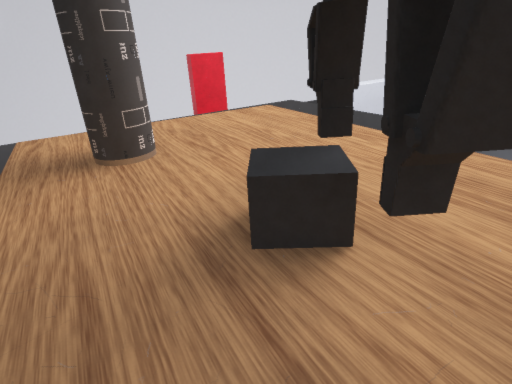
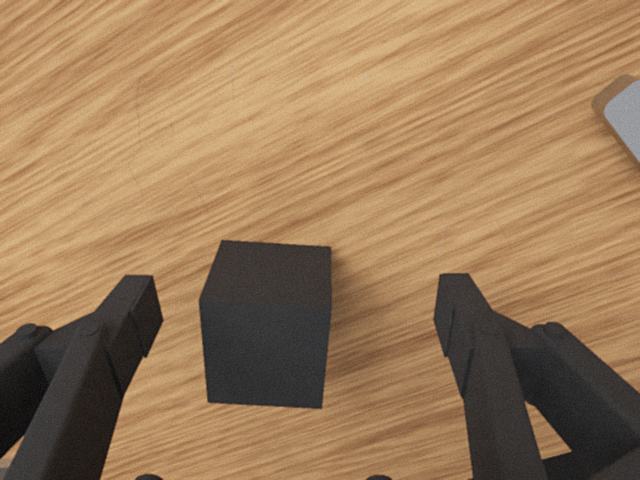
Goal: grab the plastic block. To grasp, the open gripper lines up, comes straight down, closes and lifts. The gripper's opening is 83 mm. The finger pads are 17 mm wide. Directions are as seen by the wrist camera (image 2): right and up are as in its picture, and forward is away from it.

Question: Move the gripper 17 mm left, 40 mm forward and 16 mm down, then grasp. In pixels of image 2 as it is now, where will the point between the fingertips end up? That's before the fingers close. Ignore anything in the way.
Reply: (258, 325)

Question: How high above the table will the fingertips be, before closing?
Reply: 11 mm

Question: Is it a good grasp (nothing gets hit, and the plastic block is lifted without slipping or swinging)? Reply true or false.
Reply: true
